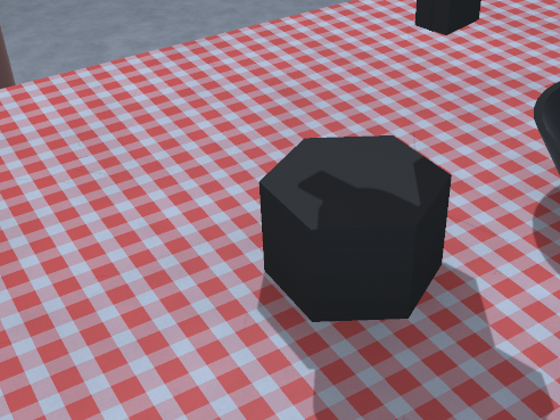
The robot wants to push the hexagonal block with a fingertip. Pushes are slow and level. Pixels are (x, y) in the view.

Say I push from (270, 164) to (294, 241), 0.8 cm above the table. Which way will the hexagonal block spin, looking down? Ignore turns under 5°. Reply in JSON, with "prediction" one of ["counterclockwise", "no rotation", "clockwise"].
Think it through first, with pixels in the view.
In the view, it goes mostly down.
The center of mass is at (354, 224). Projected to the push's height, it's at (353, 252).
The push's line passes left of the center of mass.
Pushing down, left of the center of mass, turns it counterclockwise.
Answer: {"prediction": "counterclockwise"}
